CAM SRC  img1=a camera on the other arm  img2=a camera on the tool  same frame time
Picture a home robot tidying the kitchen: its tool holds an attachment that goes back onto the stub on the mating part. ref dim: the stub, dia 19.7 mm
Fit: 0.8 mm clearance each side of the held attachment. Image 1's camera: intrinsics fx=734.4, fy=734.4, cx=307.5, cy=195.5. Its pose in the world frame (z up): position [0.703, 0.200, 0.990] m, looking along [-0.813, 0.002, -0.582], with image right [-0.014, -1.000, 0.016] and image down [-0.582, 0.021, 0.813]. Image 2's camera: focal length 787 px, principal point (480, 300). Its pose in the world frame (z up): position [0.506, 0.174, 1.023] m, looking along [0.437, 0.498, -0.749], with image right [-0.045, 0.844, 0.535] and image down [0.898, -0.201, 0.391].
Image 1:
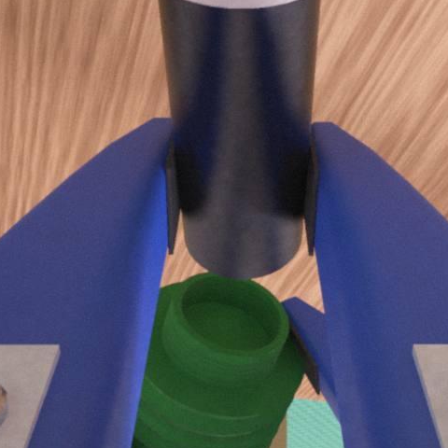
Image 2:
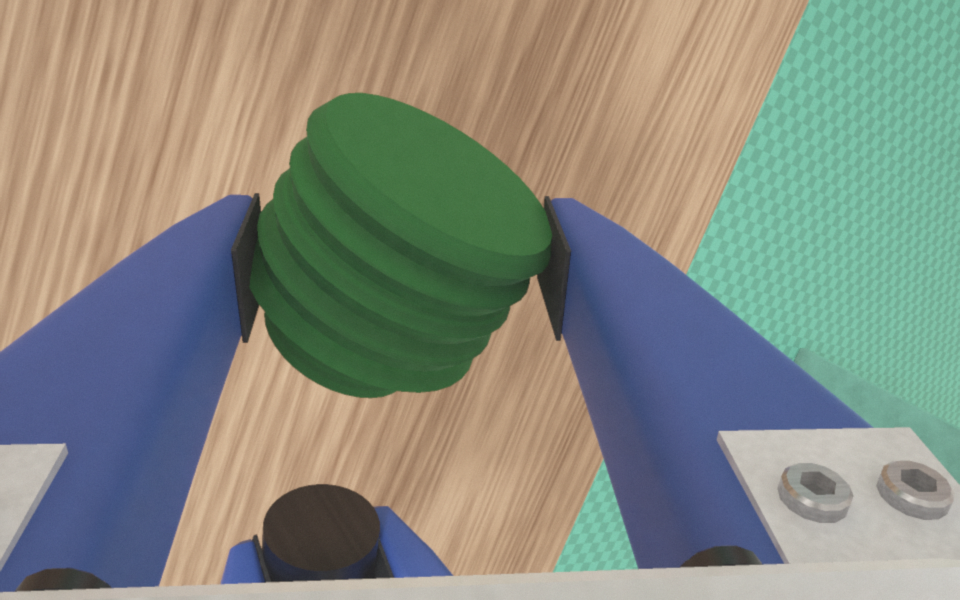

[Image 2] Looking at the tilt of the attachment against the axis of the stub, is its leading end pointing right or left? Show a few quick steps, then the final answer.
Leading end at (339, 339)
30 mm back along its center line: (432, 189)
If it were straight, that would be at (356, 159)
The difference has a component of 78.2 px right
At about 7.24 px/mm, that's 78.2 / 7.24 = 10.8 mm
Its tail end leans asin(10.8 / 30) = 21° that way, so its leading end points left
Final answer: left
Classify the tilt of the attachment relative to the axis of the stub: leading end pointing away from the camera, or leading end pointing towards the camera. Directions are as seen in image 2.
away
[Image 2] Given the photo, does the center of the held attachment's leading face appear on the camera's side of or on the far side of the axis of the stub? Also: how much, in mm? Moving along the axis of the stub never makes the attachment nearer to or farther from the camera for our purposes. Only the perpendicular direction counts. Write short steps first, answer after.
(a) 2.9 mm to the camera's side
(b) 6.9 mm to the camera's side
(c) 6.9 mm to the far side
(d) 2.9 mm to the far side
Image 2: leading end at (339, 339), stub at (322, 524)
Image 1: leading end at (232, 311), stub at (243, 231)
Let g be the gap along the axis, d the offset away from image 2's camera, and s the offset to the right in image 2
s ≈ -0.1 mm
In image 2 it looks 28.0 mm out along the axis: 0.69 g + 0.72 d = 28.0
In image 1 it looks 16.4 mm out along the axis: 0.64 g - 0.71 d + 0.3 s = 16.4
Solving: g = 33.4 mm, d = 6.9 mm
Final answer: c
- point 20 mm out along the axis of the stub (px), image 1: (244, 299)
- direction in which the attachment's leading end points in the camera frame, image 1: [0.33, -0.79, -0.51]
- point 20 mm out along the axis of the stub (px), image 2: (331, 433)
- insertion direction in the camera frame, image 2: [-0.17, 0.86, 0.49]
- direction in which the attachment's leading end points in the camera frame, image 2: [-0.52, 0.72, 0.46]
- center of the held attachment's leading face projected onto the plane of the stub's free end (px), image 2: (324, 495)
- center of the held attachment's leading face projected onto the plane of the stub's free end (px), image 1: (228, 203)
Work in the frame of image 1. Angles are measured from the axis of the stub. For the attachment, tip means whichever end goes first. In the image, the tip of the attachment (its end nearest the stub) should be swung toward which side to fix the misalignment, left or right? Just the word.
left
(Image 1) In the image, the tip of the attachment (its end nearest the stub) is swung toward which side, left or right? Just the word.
right
